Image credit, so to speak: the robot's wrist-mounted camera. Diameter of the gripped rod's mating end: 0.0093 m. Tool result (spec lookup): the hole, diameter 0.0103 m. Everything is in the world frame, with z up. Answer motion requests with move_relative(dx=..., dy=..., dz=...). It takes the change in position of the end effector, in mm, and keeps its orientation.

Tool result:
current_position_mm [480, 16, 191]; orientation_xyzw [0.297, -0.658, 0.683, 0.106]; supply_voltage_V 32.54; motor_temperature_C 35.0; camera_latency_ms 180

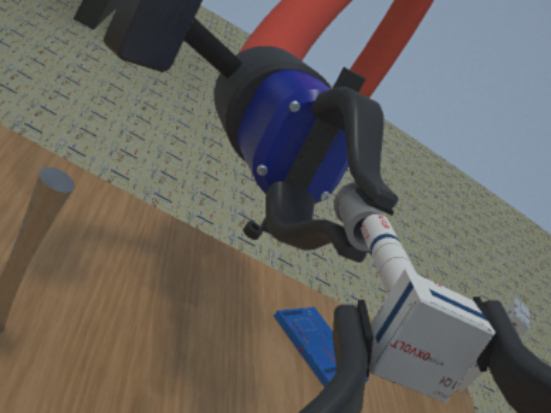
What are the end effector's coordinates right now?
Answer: [480, 16, 191]

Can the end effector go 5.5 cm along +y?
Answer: move_relative(dx=0, dy=55, dz=0)

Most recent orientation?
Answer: [0.297, -0.658, 0.683, 0.106]
